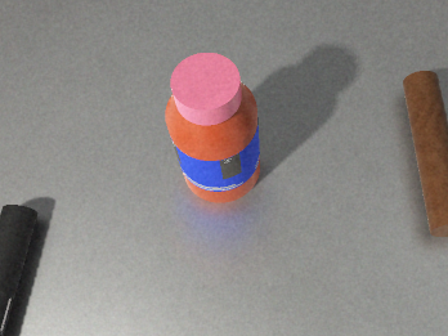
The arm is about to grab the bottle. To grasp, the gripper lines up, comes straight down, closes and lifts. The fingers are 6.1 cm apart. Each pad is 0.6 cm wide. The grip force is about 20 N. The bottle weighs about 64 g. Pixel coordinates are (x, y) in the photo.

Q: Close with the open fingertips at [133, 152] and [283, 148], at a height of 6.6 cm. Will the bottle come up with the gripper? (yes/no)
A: no
